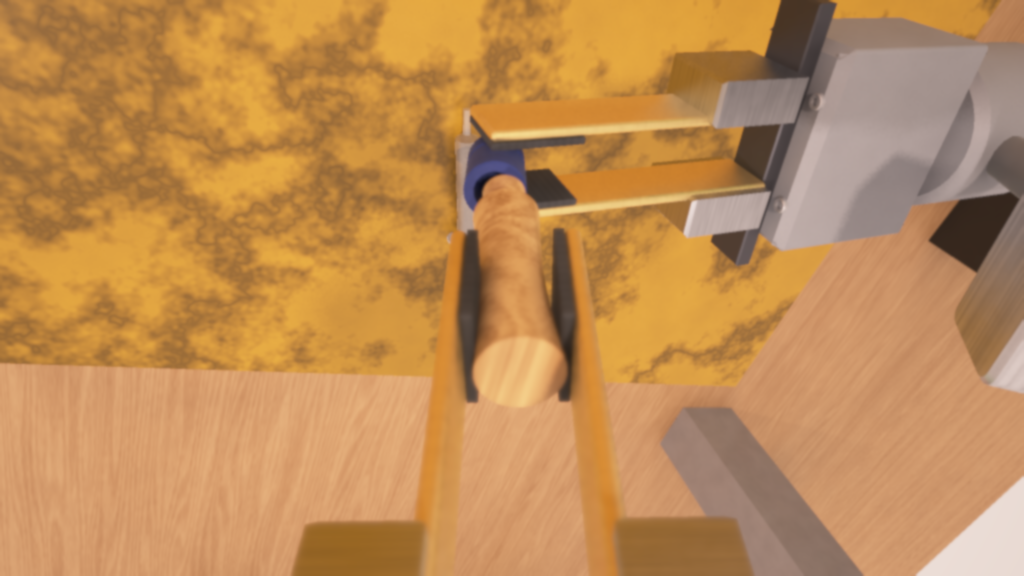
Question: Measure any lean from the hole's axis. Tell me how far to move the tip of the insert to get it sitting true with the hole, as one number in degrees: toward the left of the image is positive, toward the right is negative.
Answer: -2.5°
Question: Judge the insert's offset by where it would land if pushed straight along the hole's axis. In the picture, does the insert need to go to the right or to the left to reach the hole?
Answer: It needs to go to the left.
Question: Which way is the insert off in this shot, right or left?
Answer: It's off to the right.
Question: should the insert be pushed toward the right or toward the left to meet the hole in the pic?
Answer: toward the left
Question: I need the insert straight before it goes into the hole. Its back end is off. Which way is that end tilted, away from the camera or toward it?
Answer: Away from the camera.
